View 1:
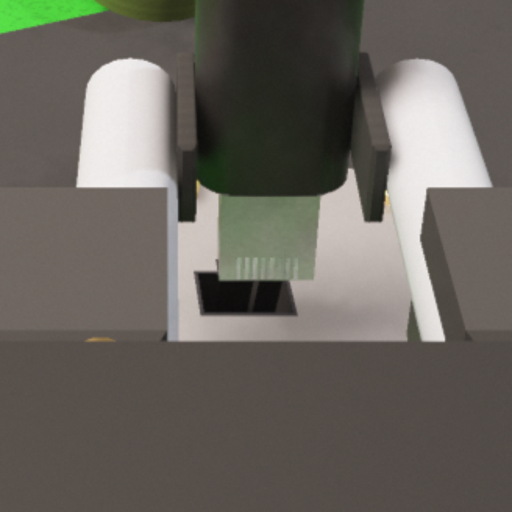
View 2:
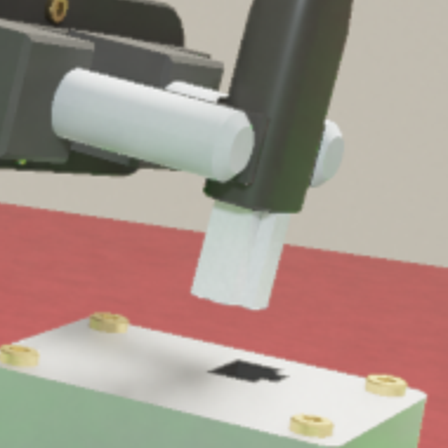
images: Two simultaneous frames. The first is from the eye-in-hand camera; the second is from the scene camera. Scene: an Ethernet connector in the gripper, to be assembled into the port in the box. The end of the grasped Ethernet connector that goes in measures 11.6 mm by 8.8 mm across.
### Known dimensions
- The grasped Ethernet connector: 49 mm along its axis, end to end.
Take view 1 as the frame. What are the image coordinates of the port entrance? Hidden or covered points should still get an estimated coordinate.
(244, 293)
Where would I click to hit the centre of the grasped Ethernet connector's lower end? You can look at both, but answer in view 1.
(264, 263)
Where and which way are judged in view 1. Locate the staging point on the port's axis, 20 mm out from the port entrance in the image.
(268, 180)
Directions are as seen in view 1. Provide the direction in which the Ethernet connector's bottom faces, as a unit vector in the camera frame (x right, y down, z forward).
[0.00, 0.85, 0.53]
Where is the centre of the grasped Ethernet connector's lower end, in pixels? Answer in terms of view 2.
(226, 299)
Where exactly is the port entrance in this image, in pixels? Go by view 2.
(245, 371)
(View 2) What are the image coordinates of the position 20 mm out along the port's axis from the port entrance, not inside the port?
(265, 243)
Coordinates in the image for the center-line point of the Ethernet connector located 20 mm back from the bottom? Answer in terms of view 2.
(259, 172)
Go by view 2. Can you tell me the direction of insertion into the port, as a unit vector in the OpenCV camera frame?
[-0.11, 0.96, 0.25]
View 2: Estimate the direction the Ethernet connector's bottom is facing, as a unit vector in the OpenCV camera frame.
[-0.22, 0.96, 0.19]
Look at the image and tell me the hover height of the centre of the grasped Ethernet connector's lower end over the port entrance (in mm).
10 mm
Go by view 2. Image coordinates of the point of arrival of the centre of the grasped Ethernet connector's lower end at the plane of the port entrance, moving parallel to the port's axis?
(216, 364)
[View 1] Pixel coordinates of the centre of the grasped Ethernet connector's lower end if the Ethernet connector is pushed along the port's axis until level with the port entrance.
(252, 319)
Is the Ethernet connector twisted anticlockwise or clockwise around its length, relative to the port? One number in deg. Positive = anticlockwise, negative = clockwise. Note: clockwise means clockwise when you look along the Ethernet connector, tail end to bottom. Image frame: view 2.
-6
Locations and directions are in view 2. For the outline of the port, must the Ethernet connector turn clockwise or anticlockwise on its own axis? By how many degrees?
anticlockwise, 6°
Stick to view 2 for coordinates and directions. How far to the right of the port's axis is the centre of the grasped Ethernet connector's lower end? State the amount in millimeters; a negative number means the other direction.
-4
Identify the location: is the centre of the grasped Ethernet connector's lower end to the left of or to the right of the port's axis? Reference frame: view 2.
left
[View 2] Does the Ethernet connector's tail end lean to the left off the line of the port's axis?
no
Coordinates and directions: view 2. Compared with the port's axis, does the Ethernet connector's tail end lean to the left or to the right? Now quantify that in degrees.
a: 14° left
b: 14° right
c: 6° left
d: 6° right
d
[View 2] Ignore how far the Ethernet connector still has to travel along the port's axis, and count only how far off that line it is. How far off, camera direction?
1 mm too far from the camera.
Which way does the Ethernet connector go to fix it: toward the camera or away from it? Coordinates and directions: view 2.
Toward the camera, 1 mm.
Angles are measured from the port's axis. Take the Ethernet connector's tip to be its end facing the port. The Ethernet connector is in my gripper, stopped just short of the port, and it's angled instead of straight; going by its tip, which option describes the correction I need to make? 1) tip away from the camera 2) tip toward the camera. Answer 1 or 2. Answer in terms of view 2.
1
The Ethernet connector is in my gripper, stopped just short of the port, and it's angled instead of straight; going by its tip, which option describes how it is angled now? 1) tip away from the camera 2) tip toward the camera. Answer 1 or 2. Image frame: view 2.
2
